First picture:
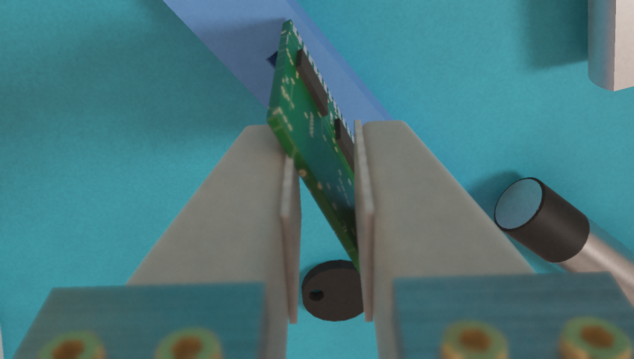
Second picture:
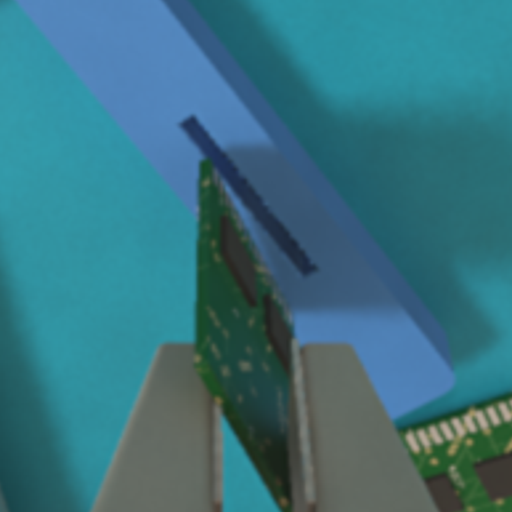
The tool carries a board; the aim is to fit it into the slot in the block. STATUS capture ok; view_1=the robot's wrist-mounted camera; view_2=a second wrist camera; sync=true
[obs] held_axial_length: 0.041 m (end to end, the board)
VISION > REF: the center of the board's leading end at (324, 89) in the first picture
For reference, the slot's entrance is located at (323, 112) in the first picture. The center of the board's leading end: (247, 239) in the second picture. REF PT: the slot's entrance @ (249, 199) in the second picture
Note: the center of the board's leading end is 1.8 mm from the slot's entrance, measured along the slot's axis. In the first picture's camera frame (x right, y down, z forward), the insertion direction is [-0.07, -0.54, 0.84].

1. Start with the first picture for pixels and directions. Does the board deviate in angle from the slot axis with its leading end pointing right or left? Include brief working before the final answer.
Leading end at (324, 89)
30 mm back along its center line: (326, 168)
If it were straight, that would be at (340, 174)
The difference has a component of 13.0 px left
At about 6.86 px/mm, that's 13.0 / 6.86 = 1.9 mm
Its rear end leans asin(1.9 / 30) = 4° that way, so its leading end points right
Answer: right
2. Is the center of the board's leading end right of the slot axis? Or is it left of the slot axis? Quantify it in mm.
1.0 mm right
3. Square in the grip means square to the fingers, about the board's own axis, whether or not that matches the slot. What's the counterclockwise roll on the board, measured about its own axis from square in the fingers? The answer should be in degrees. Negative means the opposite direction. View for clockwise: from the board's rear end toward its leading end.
+25
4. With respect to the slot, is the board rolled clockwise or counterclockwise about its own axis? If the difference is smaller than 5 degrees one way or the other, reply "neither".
clockwise
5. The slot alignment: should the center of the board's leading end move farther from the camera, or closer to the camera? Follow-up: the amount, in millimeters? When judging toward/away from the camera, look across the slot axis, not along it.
5.4 mm farther
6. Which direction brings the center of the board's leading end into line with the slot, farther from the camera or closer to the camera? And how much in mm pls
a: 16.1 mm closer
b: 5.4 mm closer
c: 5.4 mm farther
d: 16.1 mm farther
c
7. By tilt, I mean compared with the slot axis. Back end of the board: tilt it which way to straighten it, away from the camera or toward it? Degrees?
Away from the camera, 3°
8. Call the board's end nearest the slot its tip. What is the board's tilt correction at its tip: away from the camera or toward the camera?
The tip needs 3° toward the camera.
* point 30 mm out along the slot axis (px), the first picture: (338, 198)
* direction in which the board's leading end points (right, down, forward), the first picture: [0.00, -0.51, 0.86]
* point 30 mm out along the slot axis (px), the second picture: (240, 334)
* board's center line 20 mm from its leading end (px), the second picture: (252, 333)
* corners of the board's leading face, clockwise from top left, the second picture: (198, 160), (209, 156), (292, 312), (282, 316)
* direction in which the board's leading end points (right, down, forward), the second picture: [0.00, -0.40, 0.92]
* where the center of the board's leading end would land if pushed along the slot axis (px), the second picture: (247, 232)
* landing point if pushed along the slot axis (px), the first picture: (323, 86)
